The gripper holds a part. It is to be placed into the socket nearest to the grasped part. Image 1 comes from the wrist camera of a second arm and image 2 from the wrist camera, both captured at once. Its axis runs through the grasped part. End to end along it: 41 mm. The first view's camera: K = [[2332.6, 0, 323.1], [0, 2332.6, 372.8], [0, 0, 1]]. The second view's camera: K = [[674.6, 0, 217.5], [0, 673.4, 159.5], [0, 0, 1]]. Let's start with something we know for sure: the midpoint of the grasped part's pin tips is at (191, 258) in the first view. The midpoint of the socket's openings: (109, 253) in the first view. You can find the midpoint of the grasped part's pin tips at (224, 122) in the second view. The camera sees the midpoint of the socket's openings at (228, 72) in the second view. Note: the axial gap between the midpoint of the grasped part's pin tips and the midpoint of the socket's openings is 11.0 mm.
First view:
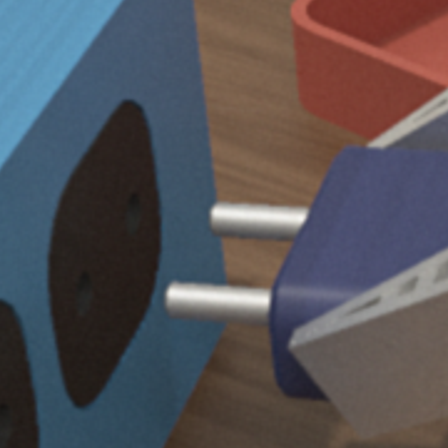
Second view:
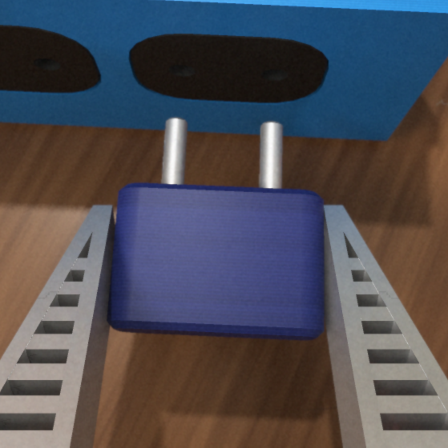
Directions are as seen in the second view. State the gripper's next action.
It's lined up and straight, so slide it straight in.
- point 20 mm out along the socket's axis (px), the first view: (261, 264)
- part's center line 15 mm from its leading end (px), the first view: (308, 267)
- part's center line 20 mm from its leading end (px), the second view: (220, 220)
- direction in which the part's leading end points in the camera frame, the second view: [0.04, -0.95, 0.30]
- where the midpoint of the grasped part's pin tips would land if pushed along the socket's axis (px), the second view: (226, 72)
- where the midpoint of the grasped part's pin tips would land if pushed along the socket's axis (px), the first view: (108, 252)
